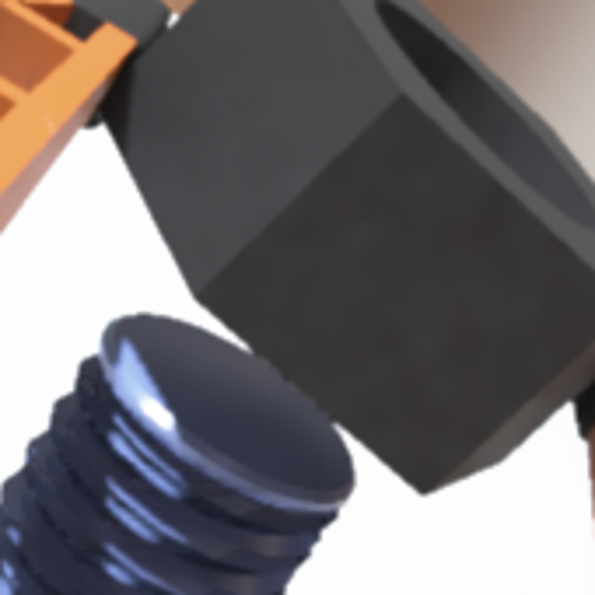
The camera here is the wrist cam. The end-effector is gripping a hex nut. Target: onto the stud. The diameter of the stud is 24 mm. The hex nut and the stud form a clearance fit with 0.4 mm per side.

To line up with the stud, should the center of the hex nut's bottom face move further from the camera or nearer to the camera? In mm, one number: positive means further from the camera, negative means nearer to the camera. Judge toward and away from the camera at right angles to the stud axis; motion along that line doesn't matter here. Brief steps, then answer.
Leading end at (303, 292), stud at (236, 398)
Gap along the axis ≈ 8.6 mm
Pushed straight on, it lands at (245, 379)
Its miss has a component of 20.9 px further from the camera
Scale that way ≈ 4.52 px/mm
Offset = 20.9 / 4.52 = 4.6 mm
=> -4.6
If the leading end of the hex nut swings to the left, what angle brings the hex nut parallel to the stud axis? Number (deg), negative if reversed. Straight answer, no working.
-12
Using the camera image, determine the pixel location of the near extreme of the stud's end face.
(205, 443)
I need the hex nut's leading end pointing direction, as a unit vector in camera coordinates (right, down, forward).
[-0.70, 0.69, 0.19]
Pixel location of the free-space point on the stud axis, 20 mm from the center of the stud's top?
(376, 187)
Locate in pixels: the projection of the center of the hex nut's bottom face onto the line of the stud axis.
(295, 309)
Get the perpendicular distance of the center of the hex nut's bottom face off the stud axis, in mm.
4.6 mm
